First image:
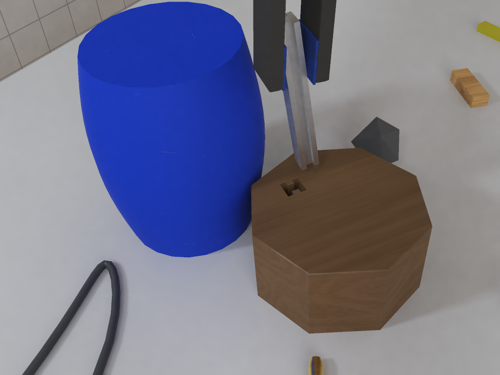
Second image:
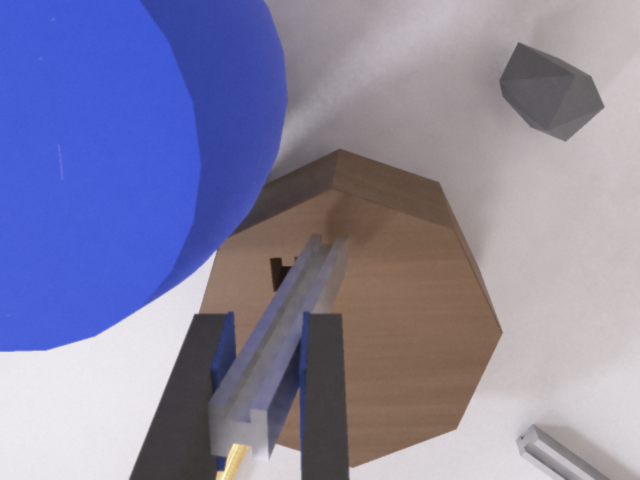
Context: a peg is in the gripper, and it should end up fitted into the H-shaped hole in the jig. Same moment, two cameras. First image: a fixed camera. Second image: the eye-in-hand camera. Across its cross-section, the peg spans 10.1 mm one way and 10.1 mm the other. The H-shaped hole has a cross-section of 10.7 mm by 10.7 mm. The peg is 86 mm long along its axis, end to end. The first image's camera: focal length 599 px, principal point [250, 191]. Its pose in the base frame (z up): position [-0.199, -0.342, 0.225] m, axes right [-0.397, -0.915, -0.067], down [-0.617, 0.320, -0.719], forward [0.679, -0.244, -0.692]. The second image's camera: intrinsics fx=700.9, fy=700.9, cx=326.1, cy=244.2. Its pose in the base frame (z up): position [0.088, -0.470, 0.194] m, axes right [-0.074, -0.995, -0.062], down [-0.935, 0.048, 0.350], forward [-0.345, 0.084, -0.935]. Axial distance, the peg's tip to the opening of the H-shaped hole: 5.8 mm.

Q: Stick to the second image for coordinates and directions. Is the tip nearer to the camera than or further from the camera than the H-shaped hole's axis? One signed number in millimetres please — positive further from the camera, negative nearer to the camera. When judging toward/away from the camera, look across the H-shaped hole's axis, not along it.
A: -12.0
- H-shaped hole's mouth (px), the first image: [293, 186]
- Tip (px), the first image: [307, 161]
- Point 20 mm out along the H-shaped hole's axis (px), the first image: [292, 158]
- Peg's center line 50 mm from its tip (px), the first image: [295, 86]
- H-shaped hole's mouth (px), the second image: [289, 274]
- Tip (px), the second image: [330, 251]
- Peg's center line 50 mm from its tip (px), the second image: [288, 333]
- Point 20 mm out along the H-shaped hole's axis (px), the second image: [281, 303]
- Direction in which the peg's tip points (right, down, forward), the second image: [0.18, -0.34, 0.92]
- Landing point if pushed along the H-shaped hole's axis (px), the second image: [331, 244]
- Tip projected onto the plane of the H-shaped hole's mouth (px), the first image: [307, 169]
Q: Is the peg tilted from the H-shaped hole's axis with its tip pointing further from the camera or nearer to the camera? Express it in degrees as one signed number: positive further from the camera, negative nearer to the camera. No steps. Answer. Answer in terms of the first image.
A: 2
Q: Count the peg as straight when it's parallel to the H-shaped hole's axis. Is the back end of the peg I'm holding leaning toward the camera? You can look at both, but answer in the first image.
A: Yes.
